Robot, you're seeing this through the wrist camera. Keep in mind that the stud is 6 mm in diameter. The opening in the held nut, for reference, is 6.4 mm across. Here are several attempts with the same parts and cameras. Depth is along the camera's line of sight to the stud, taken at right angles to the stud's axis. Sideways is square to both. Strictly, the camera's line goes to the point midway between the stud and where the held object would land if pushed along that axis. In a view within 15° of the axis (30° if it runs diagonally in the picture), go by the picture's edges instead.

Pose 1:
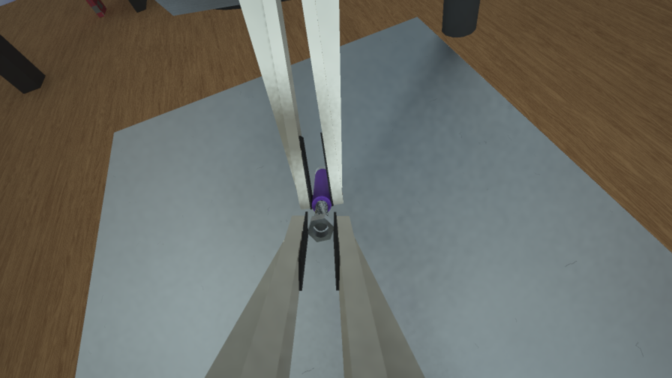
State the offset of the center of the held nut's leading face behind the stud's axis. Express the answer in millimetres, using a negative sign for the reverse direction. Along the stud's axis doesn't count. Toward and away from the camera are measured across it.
0.0

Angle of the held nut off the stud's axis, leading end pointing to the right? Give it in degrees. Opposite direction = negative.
0
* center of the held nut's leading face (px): (321,225)
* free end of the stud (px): (321,224)
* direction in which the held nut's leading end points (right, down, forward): [-0.03, -0.31, 0.95]

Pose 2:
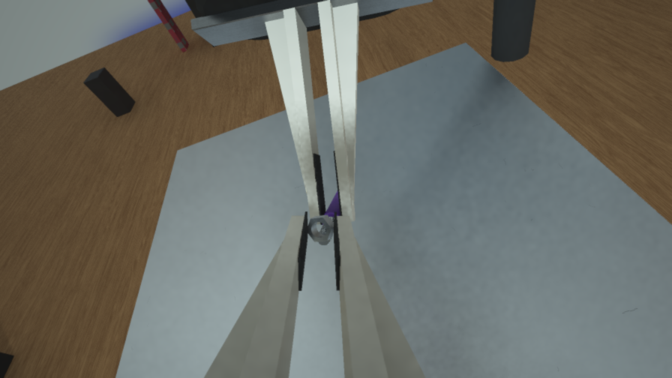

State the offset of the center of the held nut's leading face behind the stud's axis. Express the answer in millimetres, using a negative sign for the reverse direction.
-5.8

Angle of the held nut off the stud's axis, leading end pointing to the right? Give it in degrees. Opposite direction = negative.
13
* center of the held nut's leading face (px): (323,226)
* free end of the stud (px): (323,239)
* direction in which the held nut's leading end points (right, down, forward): [0.34, -0.13, 0.93]

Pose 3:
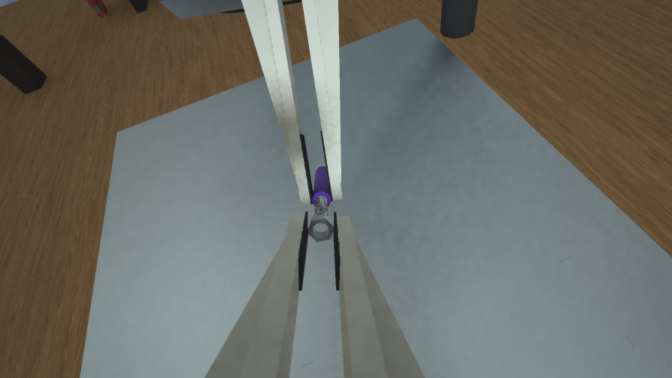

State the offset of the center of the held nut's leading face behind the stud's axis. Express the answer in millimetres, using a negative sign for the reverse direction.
-0.2

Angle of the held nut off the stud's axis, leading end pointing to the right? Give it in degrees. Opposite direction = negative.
0
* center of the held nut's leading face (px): (321,225)
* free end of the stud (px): (321,218)
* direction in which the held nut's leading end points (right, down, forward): [-0.03, -0.31, 0.95]

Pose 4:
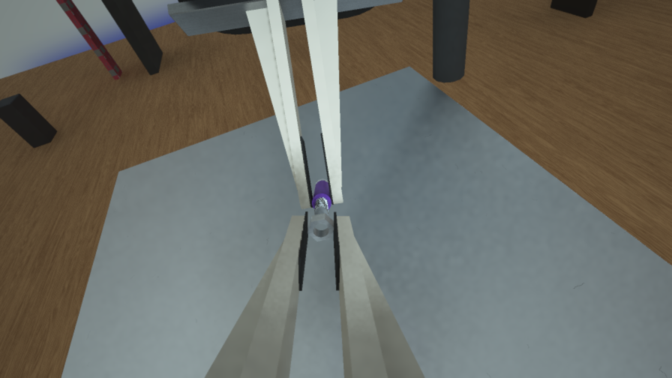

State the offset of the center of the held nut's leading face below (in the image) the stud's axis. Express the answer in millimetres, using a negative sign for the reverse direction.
4.0

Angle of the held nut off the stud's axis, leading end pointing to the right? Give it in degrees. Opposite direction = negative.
1
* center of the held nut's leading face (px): (321,223)
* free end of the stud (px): (321,213)
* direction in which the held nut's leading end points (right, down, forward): [-0.02, -0.44, 0.90]

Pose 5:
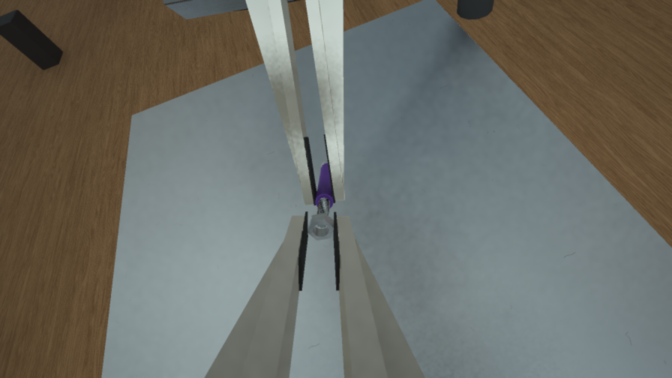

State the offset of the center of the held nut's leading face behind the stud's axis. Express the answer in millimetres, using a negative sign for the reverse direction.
-6.1
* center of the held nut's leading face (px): (321,222)
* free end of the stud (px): (322,222)
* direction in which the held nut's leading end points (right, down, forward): [0.02, -0.53, 0.85]

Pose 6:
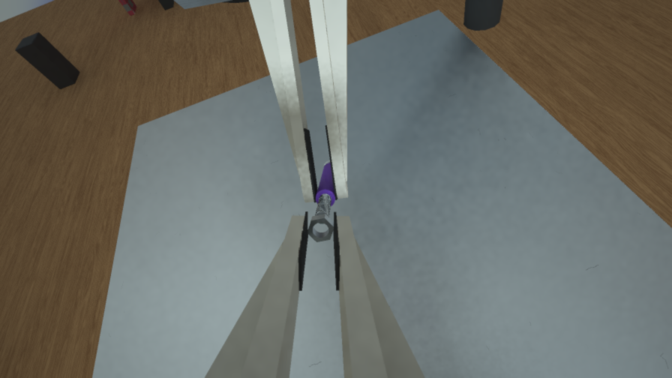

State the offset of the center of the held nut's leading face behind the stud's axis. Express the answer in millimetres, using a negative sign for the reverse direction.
3.2

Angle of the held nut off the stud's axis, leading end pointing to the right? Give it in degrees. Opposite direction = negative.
0
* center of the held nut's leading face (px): (321,225)
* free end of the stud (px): (321,217)
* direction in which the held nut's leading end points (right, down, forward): [0.02, -0.27, 0.96]

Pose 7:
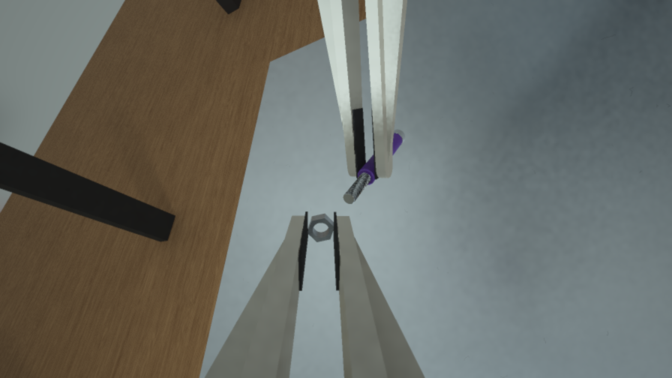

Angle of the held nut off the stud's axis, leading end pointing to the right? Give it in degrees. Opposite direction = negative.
-15
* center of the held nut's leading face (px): (321,225)
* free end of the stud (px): (348,199)
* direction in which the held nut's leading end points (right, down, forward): [-0.03, -0.31, 0.95]

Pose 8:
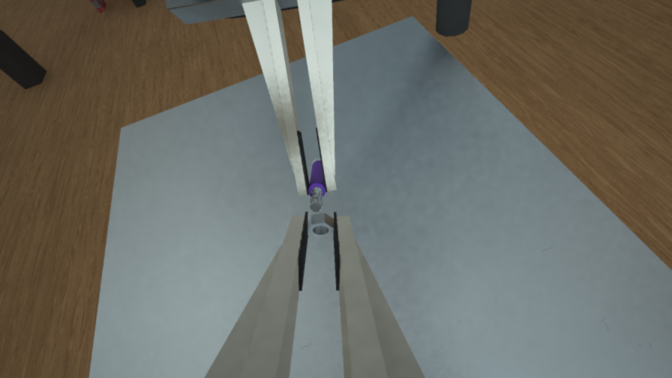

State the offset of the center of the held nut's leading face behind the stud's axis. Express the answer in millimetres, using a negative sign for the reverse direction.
-3.8

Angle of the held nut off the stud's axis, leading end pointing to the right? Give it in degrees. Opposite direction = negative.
-2
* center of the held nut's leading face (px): (320,220)
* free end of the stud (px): (315,206)
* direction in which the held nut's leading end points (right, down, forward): [-0.03, -0.75, 0.66]
